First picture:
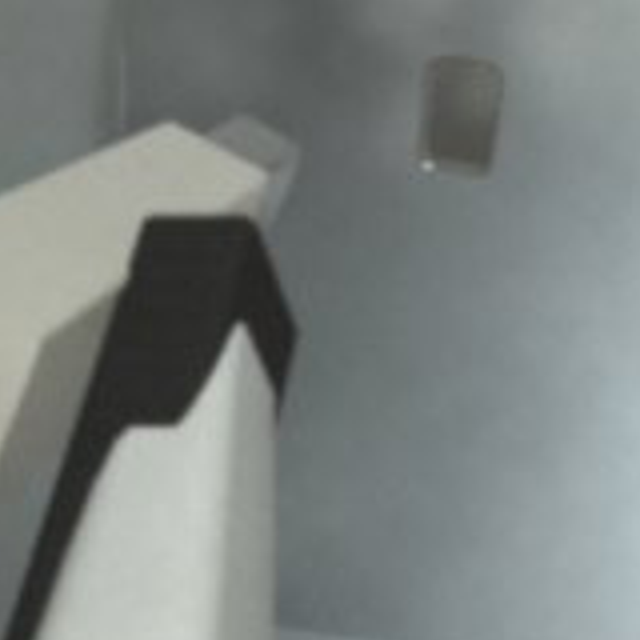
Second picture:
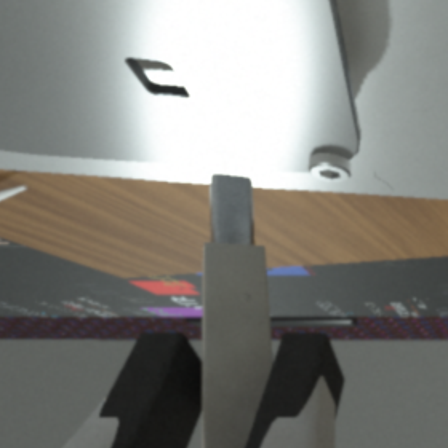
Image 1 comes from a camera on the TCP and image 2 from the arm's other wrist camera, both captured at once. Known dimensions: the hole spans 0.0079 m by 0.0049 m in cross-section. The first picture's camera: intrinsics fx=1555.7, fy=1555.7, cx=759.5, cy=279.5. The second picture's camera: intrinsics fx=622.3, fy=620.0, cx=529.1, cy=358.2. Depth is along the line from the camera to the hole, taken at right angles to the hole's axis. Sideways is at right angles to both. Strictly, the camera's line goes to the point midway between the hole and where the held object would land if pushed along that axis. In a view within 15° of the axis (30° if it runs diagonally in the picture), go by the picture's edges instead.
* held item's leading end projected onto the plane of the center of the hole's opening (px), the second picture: (238, 78)
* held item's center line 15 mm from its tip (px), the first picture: (136, 258)

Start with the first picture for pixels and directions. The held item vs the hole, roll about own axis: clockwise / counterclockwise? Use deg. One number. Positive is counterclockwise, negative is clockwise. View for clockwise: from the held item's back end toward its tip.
-19

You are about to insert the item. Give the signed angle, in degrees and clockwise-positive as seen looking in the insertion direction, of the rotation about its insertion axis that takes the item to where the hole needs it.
-19°
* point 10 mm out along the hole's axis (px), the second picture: (151, 152)

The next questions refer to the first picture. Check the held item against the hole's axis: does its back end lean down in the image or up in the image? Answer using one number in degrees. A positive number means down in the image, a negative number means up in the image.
-1
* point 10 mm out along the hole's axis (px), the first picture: (431, 156)
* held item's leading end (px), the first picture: (251, 179)
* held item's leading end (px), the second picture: (230, 186)
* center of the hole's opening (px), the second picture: (159, 79)

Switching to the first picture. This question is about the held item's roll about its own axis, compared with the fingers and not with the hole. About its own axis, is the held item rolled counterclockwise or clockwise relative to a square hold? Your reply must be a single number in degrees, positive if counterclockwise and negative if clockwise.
-28
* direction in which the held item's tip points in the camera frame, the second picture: [-0.10, -0.99, 0.14]
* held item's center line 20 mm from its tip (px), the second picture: (235, 344)
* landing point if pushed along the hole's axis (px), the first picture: (315, 118)

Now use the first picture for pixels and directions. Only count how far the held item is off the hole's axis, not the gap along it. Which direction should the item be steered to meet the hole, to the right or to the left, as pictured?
It should be steered to the right.

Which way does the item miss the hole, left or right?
left
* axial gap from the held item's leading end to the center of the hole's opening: 15 mm
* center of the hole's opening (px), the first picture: (460, 116)
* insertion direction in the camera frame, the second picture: [0.00, -0.99, 0.16]
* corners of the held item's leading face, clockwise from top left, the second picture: (210, 171), (253, 176), (247, 200), (208, 196)

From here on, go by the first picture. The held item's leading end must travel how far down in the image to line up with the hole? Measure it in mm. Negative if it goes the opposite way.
0

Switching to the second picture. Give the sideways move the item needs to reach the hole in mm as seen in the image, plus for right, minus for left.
-9 mm

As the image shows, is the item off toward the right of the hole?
Yes
